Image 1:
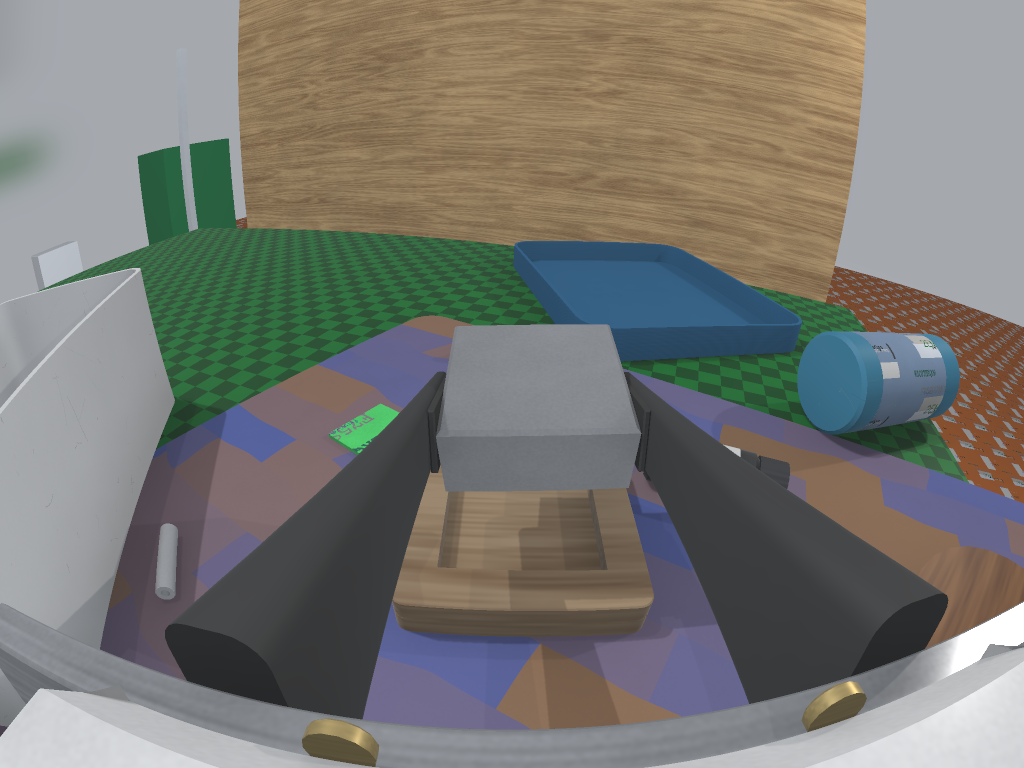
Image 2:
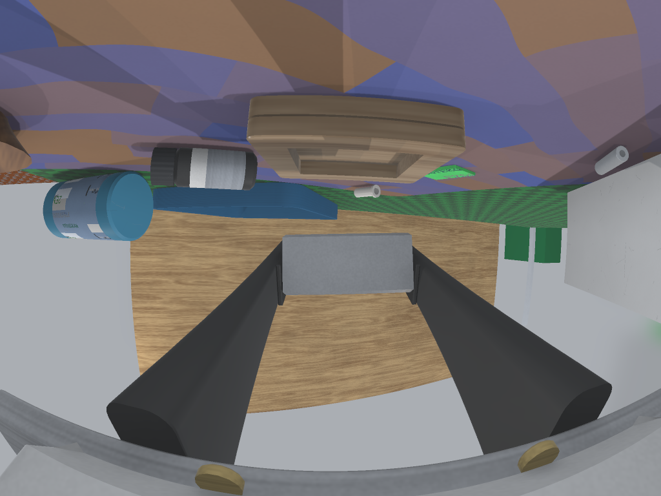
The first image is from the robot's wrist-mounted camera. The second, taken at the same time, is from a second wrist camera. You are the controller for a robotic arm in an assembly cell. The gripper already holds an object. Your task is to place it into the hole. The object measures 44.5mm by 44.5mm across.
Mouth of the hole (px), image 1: [521, 511]
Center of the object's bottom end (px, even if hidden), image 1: [534, 429]
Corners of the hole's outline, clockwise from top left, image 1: [452, 461], [587, 465], [607, 569], [437, 567]
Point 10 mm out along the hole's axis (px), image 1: [523, 487]
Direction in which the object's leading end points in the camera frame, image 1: [0.02, 0.78, 0.62]
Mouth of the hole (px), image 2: [352, 165]
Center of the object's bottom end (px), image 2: [344, 241]
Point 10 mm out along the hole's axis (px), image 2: [351, 188]
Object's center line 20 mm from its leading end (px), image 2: [345, 290]
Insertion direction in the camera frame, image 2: [0.04, -1.00, -0.04]
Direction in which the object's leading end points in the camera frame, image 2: [-0.02, -0.99, 0.11]
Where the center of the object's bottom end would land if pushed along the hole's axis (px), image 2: [347, 164]
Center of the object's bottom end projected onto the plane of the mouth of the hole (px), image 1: [528, 513]
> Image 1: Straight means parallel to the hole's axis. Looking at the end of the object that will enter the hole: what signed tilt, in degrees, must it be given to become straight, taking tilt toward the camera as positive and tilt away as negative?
9.1°
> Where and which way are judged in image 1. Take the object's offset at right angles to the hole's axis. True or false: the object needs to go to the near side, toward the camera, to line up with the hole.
False
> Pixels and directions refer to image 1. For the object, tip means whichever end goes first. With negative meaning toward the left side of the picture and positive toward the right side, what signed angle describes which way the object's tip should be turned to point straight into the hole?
-2.4°
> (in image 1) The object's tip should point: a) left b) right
a
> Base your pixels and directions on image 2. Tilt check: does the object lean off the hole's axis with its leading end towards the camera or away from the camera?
Away
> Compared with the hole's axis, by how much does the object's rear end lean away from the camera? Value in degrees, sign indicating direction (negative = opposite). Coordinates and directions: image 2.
-8.7
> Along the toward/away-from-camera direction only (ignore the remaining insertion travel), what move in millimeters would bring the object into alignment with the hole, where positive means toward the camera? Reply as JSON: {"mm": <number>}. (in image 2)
{"mm": -1.1}
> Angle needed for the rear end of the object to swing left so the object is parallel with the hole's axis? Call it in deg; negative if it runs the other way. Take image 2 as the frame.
3.5
